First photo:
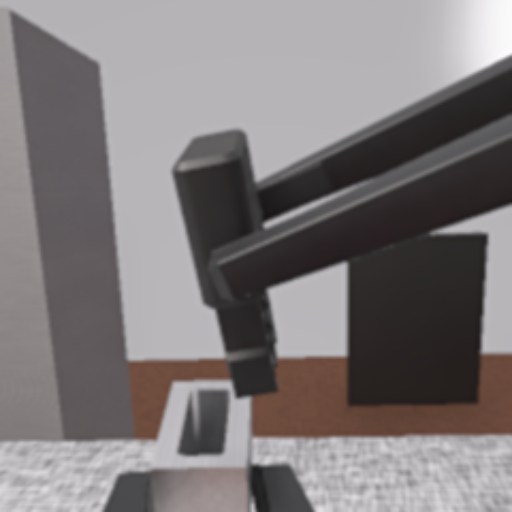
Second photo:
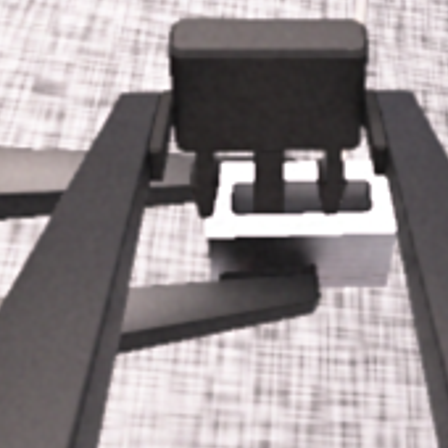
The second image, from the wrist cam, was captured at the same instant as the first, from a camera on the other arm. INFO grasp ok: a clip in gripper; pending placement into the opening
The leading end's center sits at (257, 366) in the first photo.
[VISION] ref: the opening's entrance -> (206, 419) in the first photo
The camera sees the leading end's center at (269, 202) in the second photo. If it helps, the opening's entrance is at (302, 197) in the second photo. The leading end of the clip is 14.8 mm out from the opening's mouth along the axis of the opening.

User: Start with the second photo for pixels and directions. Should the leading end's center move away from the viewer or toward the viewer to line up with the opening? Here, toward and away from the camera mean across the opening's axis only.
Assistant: Away
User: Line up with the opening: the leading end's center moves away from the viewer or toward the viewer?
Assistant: Away
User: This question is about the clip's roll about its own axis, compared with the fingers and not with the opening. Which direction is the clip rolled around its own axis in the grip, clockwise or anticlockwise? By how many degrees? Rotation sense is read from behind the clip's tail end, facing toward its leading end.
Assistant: 0 degrees
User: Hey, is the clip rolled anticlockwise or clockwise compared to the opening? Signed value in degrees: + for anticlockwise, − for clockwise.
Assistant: 0
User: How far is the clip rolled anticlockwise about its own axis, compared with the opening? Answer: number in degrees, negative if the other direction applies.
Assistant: 0
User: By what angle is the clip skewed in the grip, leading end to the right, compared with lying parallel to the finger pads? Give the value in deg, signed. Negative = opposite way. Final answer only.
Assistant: 0
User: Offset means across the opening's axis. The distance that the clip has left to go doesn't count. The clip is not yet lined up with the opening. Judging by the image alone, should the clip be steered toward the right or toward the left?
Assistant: Toward the right
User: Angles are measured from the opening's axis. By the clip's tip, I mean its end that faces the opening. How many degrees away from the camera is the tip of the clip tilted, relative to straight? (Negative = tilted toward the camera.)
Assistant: -10°
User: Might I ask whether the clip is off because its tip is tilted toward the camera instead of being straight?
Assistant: Yes
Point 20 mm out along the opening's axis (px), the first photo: (200, 328)
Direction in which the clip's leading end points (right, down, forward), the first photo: [0.18, 0.86, 0.48]
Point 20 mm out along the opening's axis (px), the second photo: (304, 139)
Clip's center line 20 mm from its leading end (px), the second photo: (269, 124)
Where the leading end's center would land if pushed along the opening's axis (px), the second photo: (269, 243)
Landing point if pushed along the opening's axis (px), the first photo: (259, 435)
